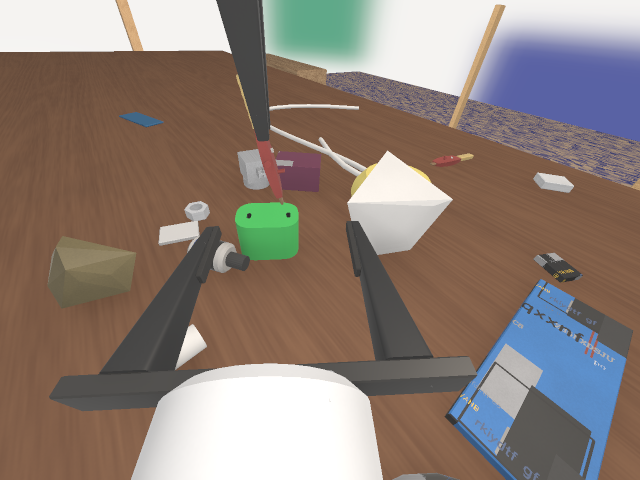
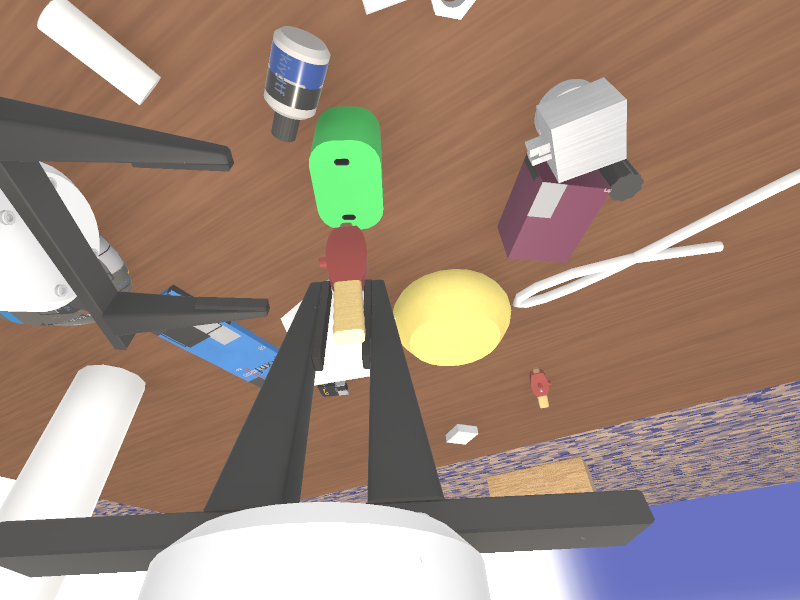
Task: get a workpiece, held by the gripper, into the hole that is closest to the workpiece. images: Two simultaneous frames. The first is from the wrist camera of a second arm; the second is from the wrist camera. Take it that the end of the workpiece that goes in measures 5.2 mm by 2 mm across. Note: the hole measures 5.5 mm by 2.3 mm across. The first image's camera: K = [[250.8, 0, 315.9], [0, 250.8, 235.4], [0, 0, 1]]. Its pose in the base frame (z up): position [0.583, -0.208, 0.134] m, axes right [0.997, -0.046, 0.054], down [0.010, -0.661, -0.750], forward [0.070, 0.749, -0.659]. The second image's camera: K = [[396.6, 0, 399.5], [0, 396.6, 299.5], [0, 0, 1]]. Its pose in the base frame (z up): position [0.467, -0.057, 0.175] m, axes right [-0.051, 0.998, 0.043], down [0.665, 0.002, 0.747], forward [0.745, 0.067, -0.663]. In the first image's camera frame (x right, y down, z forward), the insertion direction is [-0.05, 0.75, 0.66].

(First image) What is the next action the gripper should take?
Tilt the workpiece's rear end 13 degrees to the right and 5 degrees nearer to the camera, pivoting on its tip. Shift the workpiece 3.8 mm to the right. Then slide it straight in.

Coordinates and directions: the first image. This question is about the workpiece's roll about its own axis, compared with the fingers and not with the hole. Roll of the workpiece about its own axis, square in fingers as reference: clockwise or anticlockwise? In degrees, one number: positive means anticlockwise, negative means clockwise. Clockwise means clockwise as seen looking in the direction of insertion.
1
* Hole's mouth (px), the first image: (288, 214)
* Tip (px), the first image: (282, 203)
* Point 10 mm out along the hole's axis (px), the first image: (288, 202)
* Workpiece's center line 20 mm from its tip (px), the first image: (273, 175)
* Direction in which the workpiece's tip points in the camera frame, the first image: [0.19, 0.77, 0.60]
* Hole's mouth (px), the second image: (349, 217)
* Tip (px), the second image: (346, 224)
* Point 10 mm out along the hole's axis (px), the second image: (348, 231)
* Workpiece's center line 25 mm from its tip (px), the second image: (347, 252)
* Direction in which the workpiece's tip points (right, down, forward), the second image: [-0.12, -0.57, 0.81]
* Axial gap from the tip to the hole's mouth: 10.0 mm
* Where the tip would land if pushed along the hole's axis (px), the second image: (347, 210)
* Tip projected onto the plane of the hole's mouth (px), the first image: (282, 215)

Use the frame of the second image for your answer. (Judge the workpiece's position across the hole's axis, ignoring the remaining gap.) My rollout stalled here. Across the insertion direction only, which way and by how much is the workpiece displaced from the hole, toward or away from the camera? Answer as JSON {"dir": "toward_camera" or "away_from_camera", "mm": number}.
{"dir": "toward_camera", "mm": 3.7}

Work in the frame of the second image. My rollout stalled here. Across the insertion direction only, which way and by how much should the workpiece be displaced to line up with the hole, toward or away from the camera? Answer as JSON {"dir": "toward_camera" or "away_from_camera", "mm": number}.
{"dir": "away_from_camera", "mm": 3.7}
